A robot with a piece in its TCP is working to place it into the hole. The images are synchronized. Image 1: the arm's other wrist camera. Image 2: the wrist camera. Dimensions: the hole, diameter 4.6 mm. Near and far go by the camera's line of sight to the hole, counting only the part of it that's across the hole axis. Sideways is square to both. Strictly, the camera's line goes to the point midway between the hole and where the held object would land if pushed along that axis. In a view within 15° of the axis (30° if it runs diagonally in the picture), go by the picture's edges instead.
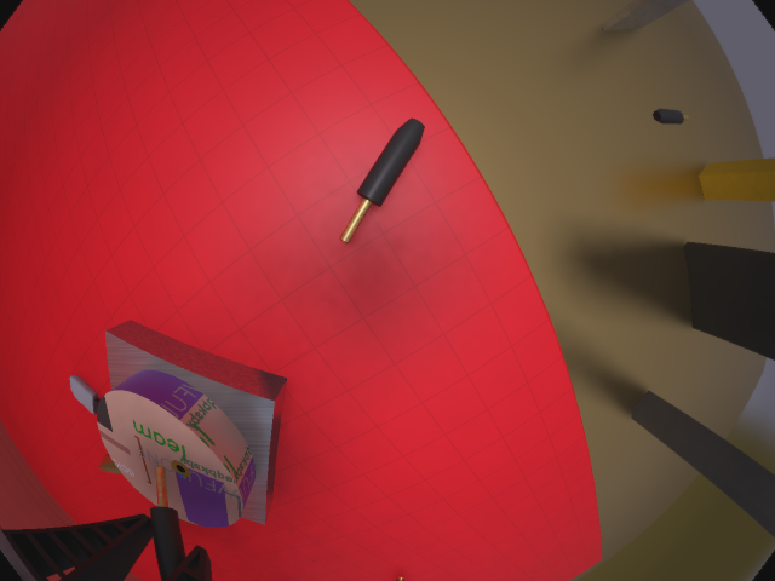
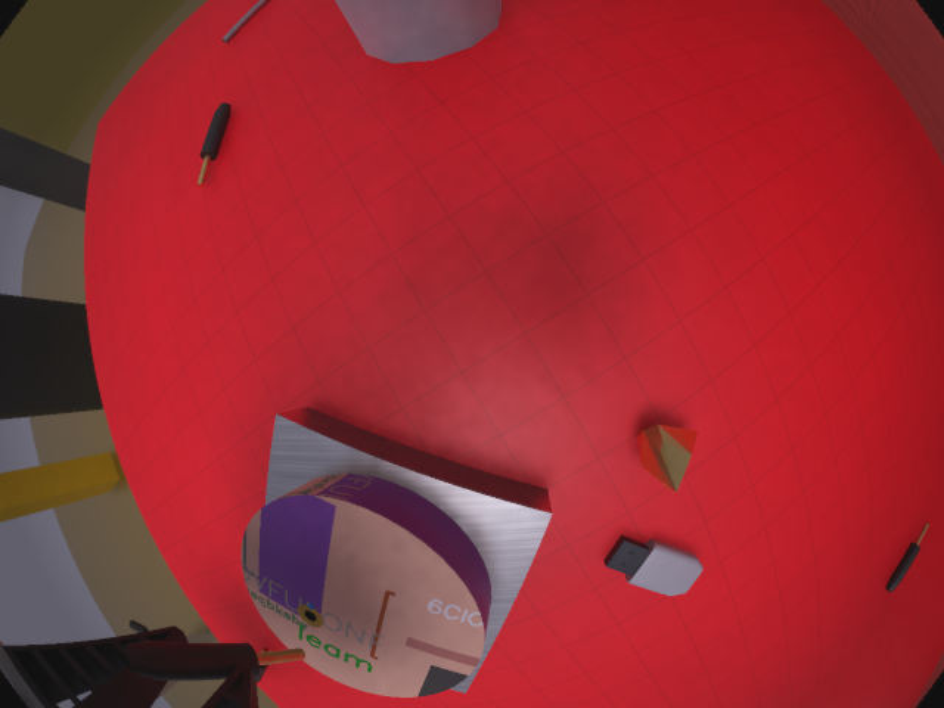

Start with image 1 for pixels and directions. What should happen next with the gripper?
Tilt the piece's tail end 33° left, pivoting on its tip. Shift the piece 7 mm right and 6 mm farther from the camera. Then slide it straight in.
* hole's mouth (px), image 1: (180, 468)
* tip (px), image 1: (160, 467)
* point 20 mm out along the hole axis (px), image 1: (158, 501)
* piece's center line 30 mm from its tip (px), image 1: (168, 543)
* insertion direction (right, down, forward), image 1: [-0.07, -0.18, 0.98]
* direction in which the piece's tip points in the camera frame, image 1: [-0.46, -0.51, 0.72]
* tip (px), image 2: (303, 653)
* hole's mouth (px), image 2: (310, 615)
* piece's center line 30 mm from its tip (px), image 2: (212, 661)
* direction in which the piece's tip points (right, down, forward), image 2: [0.51, 0.39, 0.77]
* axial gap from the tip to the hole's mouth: 10 mm
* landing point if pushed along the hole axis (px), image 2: (317, 635)
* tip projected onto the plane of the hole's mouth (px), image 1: (172, 452)
